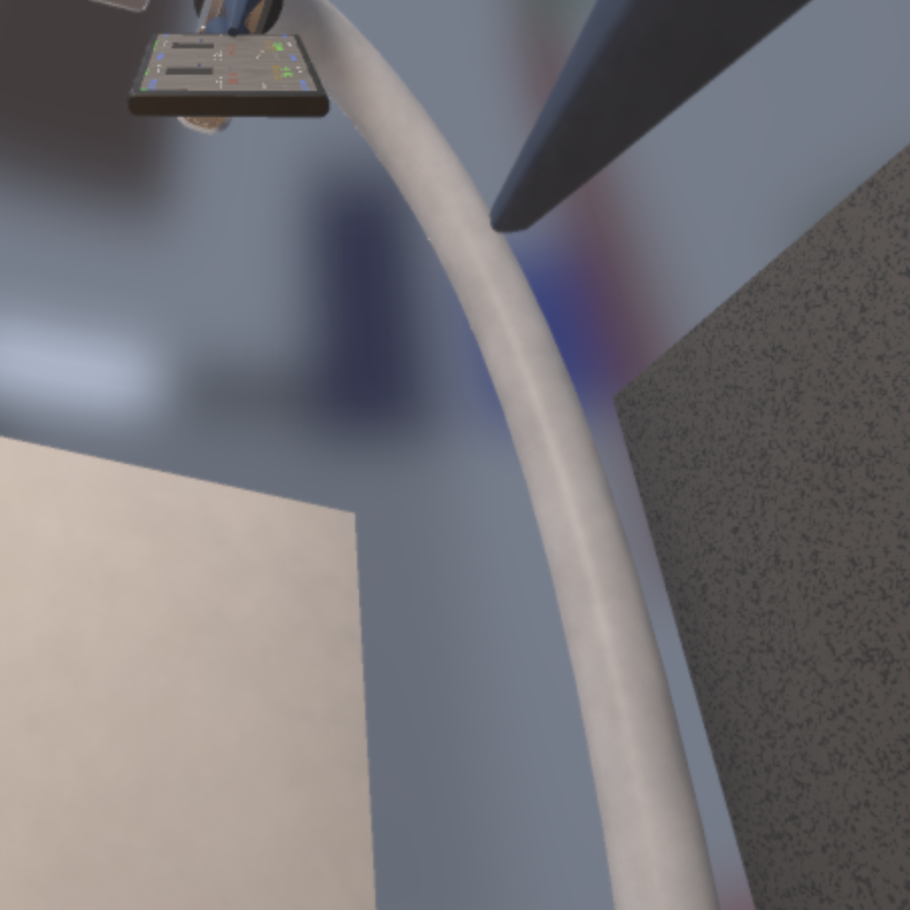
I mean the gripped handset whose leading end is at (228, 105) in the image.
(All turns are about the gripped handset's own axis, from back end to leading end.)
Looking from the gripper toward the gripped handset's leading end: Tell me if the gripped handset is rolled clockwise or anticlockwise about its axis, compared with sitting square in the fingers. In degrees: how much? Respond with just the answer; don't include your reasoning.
18° clockwise
